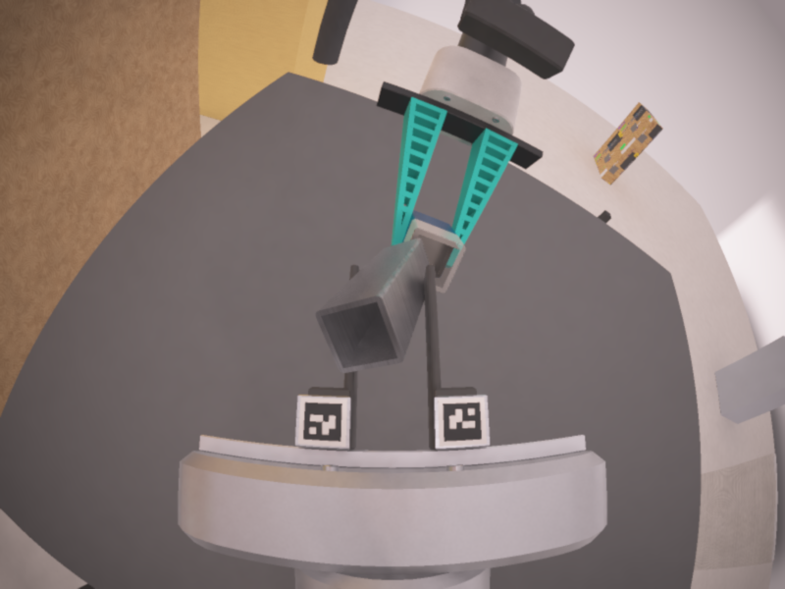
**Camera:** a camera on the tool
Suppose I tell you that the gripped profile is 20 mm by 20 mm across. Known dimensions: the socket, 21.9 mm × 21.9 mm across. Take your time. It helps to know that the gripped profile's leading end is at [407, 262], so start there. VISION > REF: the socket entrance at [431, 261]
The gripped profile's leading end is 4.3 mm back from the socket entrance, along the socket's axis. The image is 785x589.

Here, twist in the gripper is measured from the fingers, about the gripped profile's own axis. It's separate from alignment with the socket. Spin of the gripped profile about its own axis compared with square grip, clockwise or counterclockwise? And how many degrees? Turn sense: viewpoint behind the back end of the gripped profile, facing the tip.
Counterclockwise, 19 deg

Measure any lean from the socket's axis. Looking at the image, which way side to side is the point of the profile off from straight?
Right

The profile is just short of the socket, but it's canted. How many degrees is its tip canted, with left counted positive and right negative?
-11°

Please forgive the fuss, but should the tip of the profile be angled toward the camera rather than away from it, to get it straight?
Yes

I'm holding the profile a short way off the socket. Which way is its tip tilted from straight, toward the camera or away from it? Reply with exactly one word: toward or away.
away

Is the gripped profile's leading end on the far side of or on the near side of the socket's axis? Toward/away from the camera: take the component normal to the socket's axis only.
Near side

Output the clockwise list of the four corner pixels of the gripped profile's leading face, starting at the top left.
[381, 248], [420, 237], [433, 276], [394, 286]

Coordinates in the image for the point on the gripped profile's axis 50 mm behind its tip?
[383, 299]

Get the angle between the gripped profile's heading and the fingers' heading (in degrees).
45 deg

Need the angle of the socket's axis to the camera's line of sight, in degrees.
20 deg

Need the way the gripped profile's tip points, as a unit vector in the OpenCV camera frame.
[0.21, -0.34, 0.92]

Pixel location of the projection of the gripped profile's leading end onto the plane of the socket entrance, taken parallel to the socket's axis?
[407, 259]

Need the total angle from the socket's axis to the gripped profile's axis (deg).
13 deg
